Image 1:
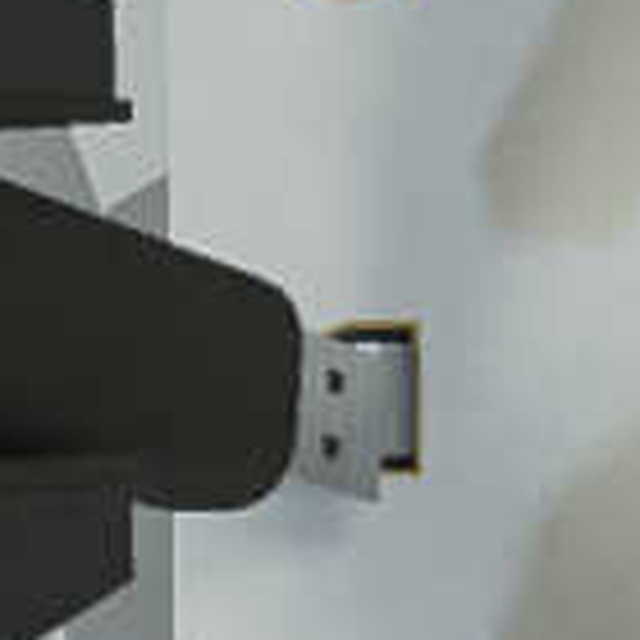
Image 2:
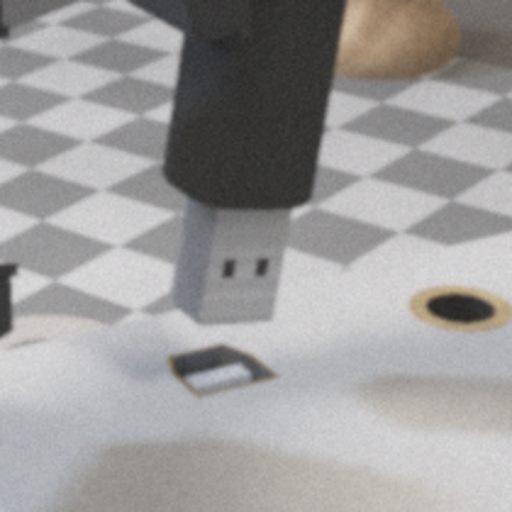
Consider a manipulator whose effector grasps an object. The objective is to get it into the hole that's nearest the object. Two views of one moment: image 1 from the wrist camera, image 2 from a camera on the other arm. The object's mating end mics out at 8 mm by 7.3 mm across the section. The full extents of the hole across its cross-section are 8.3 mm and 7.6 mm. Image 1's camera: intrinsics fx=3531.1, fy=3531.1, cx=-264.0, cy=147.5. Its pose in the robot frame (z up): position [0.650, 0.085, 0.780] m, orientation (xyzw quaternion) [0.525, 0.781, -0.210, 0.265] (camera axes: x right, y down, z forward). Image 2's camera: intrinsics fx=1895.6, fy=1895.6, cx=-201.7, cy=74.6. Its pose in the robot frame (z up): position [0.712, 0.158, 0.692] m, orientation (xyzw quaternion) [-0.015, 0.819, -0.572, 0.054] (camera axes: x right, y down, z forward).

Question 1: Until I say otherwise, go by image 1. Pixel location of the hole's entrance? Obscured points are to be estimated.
(357, 399)
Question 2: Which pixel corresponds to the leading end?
(327, 432)
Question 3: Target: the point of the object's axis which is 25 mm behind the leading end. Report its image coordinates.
(75, 350)
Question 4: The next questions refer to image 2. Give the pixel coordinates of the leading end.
(214, 308)
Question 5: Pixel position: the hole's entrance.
(216, 368)
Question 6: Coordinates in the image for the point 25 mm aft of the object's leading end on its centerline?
(257, 56)
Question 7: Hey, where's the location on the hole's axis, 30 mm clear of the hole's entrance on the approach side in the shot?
(217, 80)
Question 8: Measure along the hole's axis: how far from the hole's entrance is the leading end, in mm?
8.1 mm
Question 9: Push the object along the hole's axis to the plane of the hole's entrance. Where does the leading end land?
(214, 384)
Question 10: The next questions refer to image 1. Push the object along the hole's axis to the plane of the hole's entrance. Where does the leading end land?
(398, 430)
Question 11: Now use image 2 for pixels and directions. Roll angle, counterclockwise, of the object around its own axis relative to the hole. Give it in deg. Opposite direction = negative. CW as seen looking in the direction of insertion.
0
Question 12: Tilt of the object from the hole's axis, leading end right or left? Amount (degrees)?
Left, 9°
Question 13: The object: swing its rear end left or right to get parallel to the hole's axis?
Left
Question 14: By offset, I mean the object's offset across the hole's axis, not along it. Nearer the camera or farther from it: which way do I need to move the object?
Farther from it.
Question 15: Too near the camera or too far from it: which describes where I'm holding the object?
Too near the camera.
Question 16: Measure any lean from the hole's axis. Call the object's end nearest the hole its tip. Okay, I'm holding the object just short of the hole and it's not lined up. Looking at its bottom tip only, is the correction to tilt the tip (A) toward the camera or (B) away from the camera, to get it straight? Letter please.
B
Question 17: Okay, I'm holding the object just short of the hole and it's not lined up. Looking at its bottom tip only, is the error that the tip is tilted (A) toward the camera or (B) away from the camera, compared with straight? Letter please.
A
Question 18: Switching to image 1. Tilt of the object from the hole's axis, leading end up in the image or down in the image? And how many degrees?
Down, 10°
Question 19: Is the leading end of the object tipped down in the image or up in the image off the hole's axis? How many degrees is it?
Down, 10°
